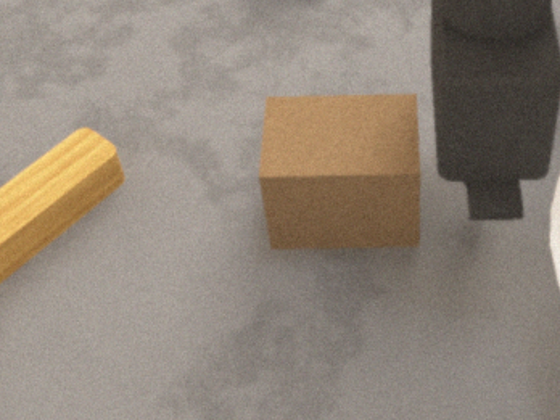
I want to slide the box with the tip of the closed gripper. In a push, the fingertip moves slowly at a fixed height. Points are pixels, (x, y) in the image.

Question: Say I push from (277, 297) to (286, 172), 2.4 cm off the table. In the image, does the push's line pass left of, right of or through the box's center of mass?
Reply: Left of it

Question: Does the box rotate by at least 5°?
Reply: Yes.
